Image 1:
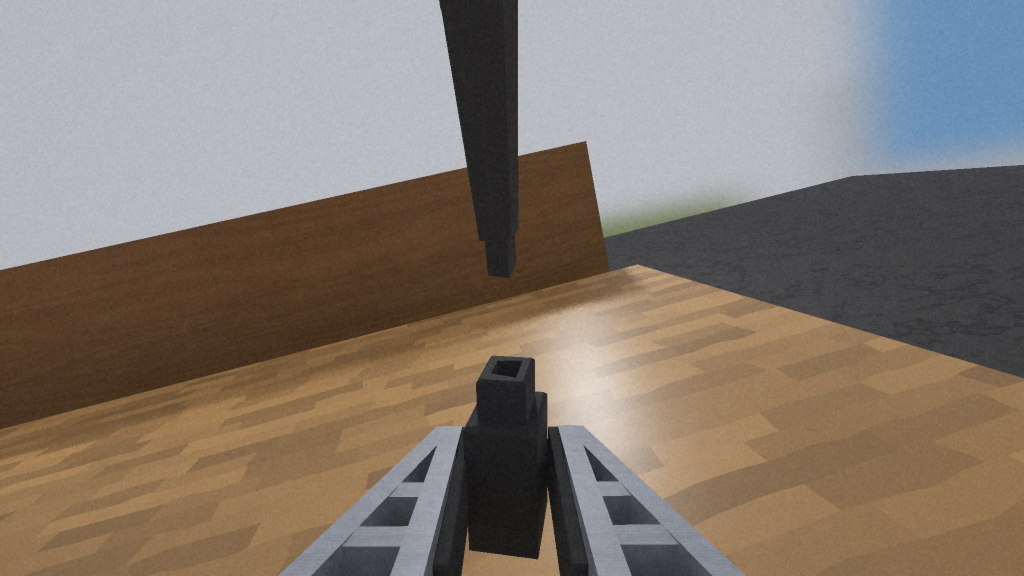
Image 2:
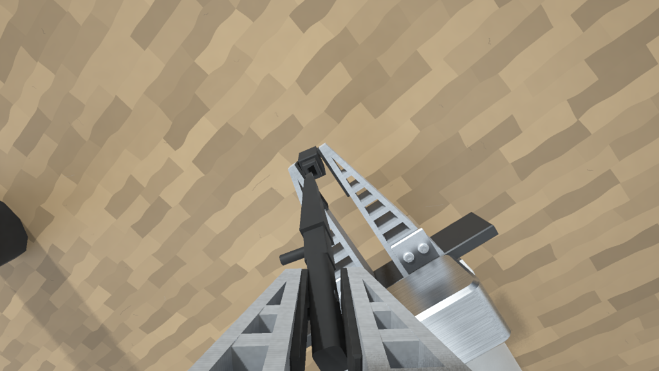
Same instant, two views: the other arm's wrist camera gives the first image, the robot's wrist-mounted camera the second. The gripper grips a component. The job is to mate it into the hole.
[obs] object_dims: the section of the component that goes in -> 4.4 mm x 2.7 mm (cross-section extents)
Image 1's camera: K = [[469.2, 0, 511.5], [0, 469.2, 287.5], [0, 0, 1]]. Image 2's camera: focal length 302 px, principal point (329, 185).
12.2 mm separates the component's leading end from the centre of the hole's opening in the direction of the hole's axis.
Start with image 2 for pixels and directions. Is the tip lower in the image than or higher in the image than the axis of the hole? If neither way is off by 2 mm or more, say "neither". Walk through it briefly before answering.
Tip at (310, 177), hole at (312, 171)
Gap along the axis ≈ 12.2 mm
Pushed straight in, it lands at (310, 169)
Its miss has a component of 1.9 px toward the top of the picture
Scale that way ≈ 2.29 px/mm
Offset = 1.9 / 2.29 = 0.8 mm
Answer: neither
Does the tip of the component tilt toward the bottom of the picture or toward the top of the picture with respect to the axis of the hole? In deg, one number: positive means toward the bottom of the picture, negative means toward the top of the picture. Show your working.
Tip at (310, 177)
50 mm back along its center line: (320, 265)
If it were straight, that would be at (310, 238)
The difference has a component of 28.2 px toward the bottom of the picture
At about 3.83 px/mm, that's 28.2 / 3.83 = 7.4 mm
Its tail end leans asin(7.4 / 50) = 9° that way, so its tip points toward the top of the picture
Answer: -9
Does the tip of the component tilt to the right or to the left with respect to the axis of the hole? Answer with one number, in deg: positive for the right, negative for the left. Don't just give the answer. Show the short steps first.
Tip at (310, 177)
50 mm back along its center line: (320, 265)
If it were straight, that would be at (310, 238)
The difference has a component of 9.3 px to the right
At about 4.32 px/mm, that's 9.3 / 4.32 = 2.2 mm
Its tail end leans asin(2.2 / 50) = 3° that way, so its tip points to the left
Answer: -3
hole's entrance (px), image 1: (506, 367)
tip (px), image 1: (502, 271)
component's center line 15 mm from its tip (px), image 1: (492, 142)
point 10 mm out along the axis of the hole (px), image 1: (504, 290)
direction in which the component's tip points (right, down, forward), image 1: [0.07, 0.91, 0.40]
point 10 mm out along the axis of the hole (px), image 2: (312, 178)
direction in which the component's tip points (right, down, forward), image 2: [-0.11, -0.44, 0.89]
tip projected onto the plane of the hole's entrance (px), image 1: (504, 363)
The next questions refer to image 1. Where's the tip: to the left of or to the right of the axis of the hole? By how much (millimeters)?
0.2 mm left
